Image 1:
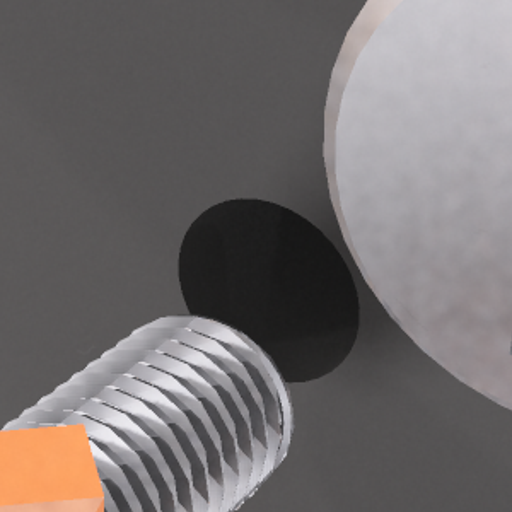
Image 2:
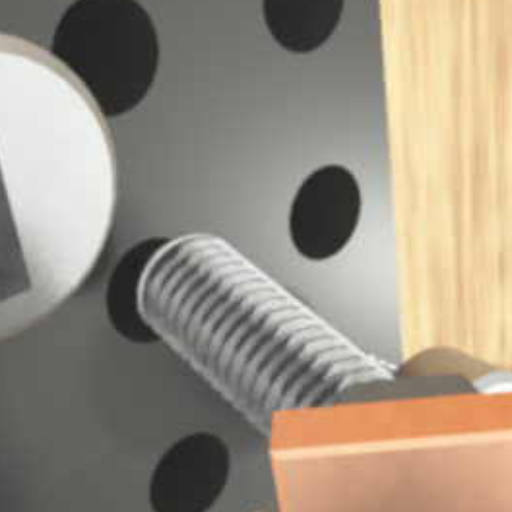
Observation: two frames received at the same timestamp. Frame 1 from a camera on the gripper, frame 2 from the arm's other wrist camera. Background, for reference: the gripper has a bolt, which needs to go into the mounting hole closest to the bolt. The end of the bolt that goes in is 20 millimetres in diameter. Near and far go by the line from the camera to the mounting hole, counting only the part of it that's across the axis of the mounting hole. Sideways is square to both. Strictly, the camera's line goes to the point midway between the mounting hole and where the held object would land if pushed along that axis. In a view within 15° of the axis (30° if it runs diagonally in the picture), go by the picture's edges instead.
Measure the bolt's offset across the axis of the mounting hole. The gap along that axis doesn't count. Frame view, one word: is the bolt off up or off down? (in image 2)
up

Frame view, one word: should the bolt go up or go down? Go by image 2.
down

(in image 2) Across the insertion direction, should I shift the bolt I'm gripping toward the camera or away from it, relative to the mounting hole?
I should shift it away from the camera.

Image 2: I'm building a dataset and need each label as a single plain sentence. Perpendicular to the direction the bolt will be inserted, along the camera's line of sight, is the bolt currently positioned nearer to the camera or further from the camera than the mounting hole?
It is positioned nearer to the camera.

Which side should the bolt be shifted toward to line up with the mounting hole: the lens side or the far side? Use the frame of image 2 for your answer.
the far side

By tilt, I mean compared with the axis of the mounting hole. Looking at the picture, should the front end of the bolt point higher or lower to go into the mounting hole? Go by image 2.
lower
